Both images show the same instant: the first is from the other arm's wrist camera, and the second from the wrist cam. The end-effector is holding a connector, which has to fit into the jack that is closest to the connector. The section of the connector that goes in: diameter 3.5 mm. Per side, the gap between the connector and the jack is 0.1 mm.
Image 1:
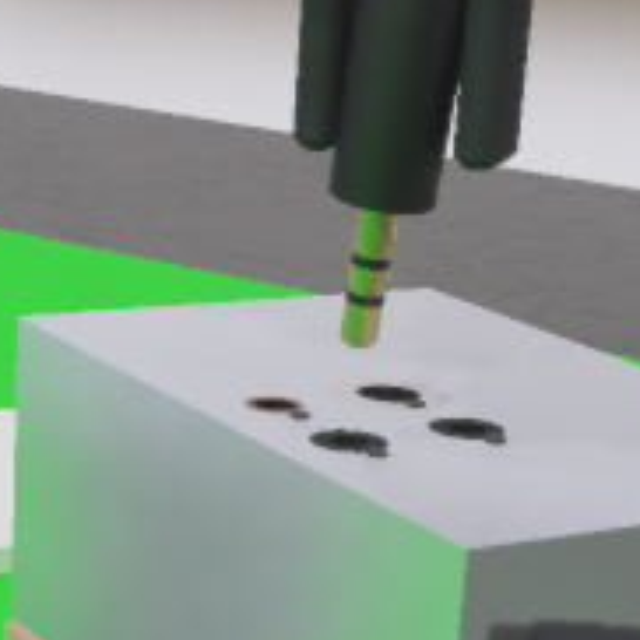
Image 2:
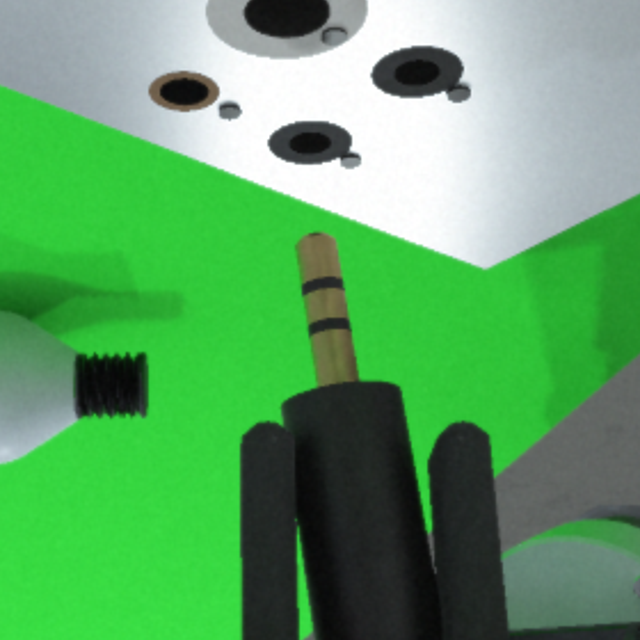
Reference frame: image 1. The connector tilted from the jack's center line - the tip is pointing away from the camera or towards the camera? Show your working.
If it were straight, the connector would be seen about 77° from end-on
It's seen about 69° from end-on
Its rear end leans 77 - 69 = 8° towards the camera, so its tip points away from the camera
=> Away
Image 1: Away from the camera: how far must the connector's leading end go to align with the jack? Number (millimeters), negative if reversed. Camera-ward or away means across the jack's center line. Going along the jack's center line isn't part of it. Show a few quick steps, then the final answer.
Image 1: tip at [357, 343], jack at [349, 441]
Image 2: tip at [314, 237], jack at [310, 142]
Let g be the gap along the axis, d the offset away from image 1's camera, and s the offset to the right in image 1
s ≈ 0.1 mm
In image 1 it looks 8.9 mm out along the axis: 0.96 g + 0.27 d = 8.9
In image 2 it looks 7.9 mm out along the axis: 0.85 g - 0.51 d - 0.14 s = 7.9
Solving: g = 9.3 mm, d = 0.0 mm
=> 0.0
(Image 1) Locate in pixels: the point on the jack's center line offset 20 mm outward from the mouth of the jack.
[365, 226]
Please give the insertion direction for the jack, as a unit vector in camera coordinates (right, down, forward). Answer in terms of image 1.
[-0.06, 0.93, 0.35]
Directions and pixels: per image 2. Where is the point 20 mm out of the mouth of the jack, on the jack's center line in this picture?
[317, 356]
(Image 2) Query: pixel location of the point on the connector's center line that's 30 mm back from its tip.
[374, 604]
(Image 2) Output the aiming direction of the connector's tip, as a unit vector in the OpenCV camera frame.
[-0.12, -0.91, 0.40]
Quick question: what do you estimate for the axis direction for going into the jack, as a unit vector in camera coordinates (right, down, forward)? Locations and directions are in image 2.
[0.00, -0.87, 0.49]
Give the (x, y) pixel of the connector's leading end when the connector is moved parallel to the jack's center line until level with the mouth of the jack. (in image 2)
[311, 143]
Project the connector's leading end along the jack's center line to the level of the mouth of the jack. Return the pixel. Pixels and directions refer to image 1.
[349, 441]
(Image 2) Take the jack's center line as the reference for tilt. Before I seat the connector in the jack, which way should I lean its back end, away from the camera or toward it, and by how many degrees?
Toward the camera, by 6 degrees.
